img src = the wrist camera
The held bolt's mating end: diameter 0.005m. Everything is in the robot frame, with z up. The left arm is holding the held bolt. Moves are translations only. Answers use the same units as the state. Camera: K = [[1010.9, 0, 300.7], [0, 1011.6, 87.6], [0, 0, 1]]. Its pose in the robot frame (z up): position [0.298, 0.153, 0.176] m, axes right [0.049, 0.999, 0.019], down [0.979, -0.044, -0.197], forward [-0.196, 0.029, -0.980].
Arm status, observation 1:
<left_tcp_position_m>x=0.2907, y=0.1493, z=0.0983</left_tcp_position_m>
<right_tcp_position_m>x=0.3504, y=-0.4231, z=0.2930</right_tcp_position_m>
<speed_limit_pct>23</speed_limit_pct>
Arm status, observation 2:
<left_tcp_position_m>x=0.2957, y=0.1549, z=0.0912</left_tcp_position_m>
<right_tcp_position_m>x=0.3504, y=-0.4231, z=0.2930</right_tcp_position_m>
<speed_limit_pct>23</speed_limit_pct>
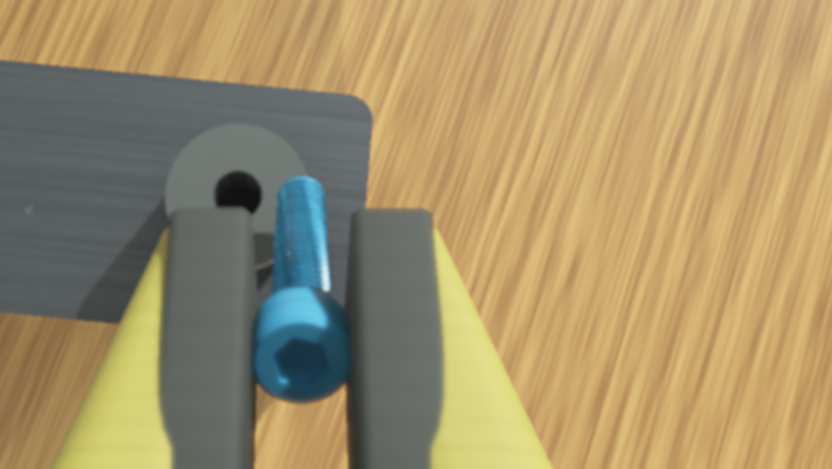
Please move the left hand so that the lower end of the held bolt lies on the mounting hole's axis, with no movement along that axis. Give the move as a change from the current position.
x=-0.0008, y=-0.0066, z=0.0000
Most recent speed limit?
23%
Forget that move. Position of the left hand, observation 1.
x=0.2907, y=0.1493, z=0.0983
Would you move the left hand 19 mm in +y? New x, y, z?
x=0.2957, y=0.1739, z=0.0912
